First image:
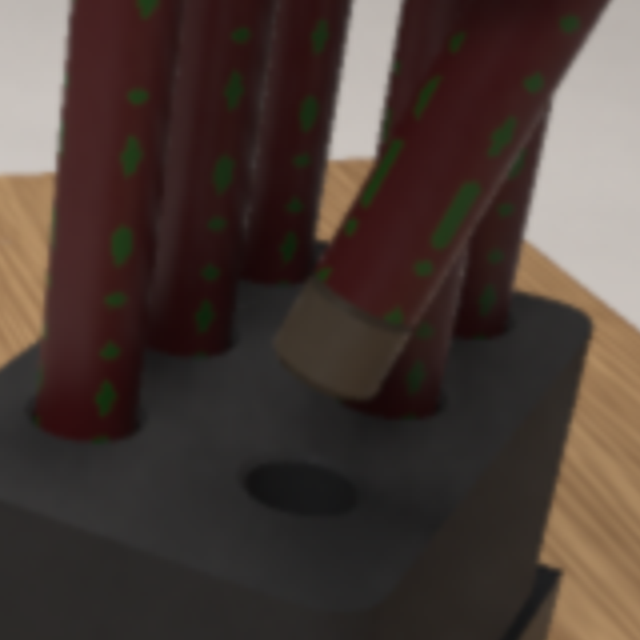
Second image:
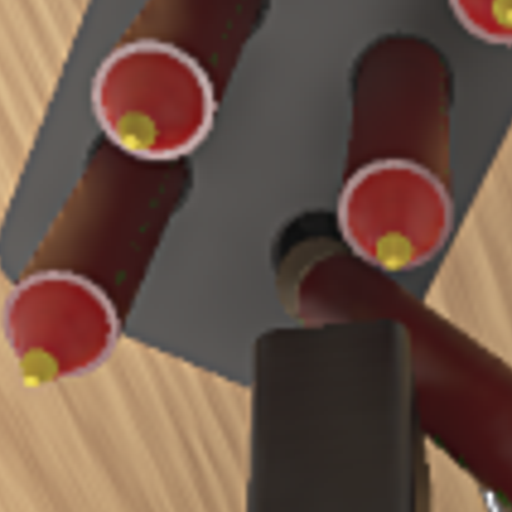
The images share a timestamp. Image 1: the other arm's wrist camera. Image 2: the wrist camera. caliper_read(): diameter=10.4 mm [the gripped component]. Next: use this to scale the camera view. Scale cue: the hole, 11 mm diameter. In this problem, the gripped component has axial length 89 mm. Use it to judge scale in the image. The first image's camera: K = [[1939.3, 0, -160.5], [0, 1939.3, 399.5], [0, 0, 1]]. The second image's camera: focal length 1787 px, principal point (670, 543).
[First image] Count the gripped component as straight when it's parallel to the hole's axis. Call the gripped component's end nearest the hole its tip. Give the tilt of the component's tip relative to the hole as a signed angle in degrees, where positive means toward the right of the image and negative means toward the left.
-20°

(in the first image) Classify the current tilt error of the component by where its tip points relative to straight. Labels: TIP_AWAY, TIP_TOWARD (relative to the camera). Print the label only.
TIP_TOWARD

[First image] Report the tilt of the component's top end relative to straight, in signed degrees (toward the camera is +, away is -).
-7°

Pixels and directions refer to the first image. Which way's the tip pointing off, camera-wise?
Toward the camera.
